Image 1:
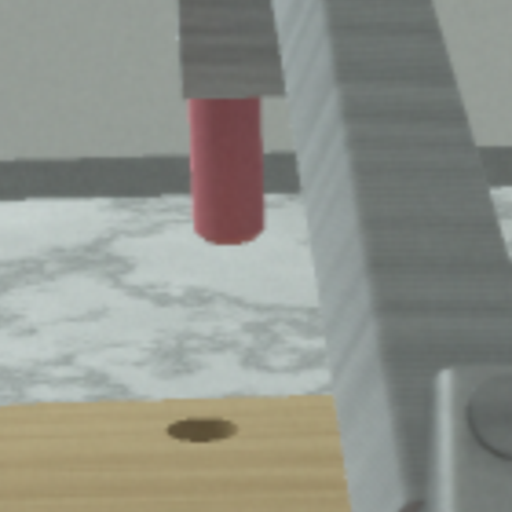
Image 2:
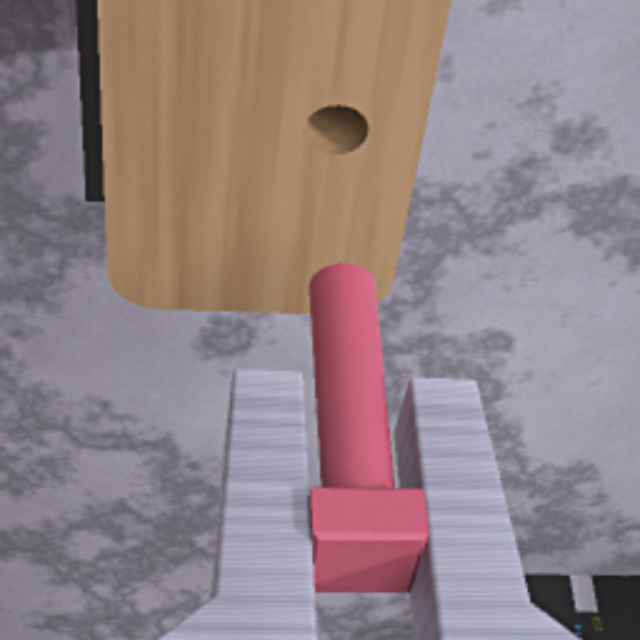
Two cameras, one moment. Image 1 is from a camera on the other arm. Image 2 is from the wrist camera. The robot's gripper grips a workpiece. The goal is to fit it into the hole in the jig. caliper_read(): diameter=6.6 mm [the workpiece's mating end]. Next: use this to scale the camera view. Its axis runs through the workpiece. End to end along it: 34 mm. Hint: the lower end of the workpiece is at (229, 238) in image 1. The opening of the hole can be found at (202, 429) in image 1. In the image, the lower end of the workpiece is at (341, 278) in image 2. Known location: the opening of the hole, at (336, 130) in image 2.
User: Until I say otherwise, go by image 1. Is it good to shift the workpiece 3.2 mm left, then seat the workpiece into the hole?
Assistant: Yes. It's already straight, so go ahead.
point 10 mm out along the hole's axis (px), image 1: (198, 326)
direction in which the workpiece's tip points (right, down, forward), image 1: [0.05, 0.99, 0.15]
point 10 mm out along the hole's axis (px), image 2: (341, 197)
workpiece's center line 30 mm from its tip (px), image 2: (361, 531)
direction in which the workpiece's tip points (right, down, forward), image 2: [-0.06, -0.82, 0.57]
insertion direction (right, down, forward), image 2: [-0.06, -0.82, 0.57]
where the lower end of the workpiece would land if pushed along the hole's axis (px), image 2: (331, 153)
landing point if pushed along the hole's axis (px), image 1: (236, 429)
